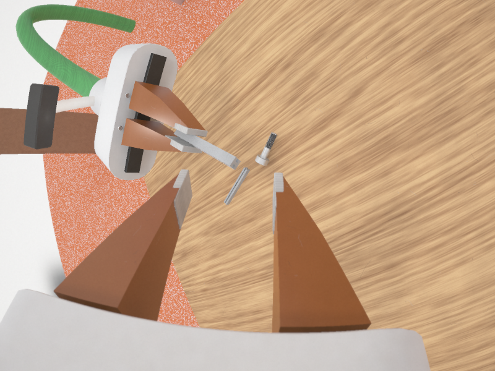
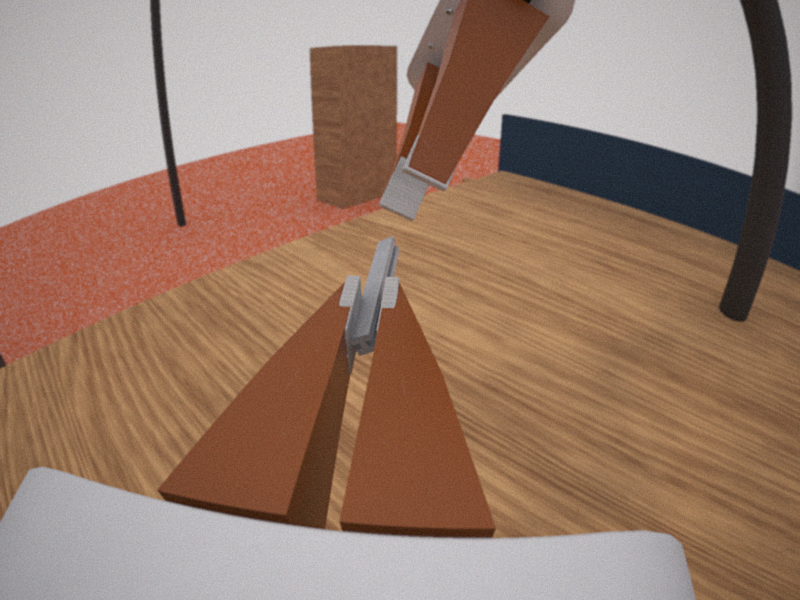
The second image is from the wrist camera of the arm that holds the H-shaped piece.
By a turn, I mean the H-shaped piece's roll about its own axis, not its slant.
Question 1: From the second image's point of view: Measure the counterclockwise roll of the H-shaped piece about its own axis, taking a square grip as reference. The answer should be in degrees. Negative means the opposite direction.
+24.7

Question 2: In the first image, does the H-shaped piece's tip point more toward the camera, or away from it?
toward
